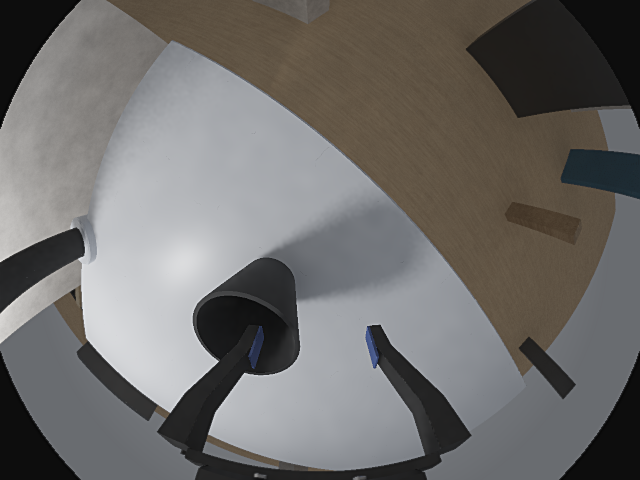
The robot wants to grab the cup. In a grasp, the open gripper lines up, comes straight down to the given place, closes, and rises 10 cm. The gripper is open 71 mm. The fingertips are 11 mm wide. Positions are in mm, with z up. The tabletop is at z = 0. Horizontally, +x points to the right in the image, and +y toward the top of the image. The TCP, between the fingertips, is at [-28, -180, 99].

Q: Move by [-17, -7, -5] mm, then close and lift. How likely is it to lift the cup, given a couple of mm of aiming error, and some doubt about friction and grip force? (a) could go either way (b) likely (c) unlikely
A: a

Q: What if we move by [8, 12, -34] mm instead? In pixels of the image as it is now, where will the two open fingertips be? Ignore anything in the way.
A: [280, 293] and [368, 292]

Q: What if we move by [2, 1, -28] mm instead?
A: [273, 308] and [362, 308]

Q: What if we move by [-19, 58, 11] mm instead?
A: [215, 259] and [345, 259]

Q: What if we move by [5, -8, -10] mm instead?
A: [273, 332] and [368, 331]

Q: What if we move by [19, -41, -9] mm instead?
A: [295, 361] and [380, 358]

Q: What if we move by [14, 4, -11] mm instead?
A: [284, 318] and [381, 316]

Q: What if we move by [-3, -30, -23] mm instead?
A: [270, 340] and [353, 341]

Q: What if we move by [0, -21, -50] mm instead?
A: [277, 314] and [353, 314]
